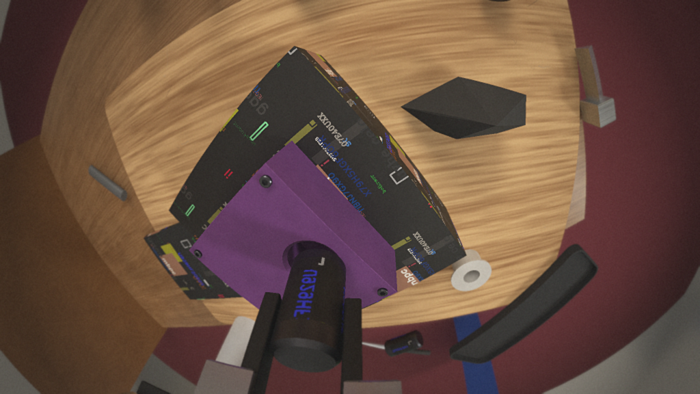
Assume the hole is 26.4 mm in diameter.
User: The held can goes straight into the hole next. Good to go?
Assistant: No. Swing the held can's rear end 4 degrees to the left, pivoting on its leading end. Shift the held can 0.4 cm to the left and 0.3 cm further from the camera. Then slide it straight in.
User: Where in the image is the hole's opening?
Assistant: [311, 265]
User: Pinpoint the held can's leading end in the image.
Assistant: [319, 266]
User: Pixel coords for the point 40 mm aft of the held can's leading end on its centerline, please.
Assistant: [307, 339]
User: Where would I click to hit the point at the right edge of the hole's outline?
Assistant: [337, 272]
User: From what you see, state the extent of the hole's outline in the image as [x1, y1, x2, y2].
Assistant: [286, 243, 338, 283]
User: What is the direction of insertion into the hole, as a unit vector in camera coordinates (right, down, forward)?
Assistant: [0.10, -0.46, 0.88]
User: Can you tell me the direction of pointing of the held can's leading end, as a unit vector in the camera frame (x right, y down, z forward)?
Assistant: [0.02, -0.46, 0.89]
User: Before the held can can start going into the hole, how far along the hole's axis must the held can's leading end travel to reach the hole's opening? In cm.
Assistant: 0.3 cm
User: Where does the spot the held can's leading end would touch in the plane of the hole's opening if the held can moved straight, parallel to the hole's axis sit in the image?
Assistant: [320, 263]
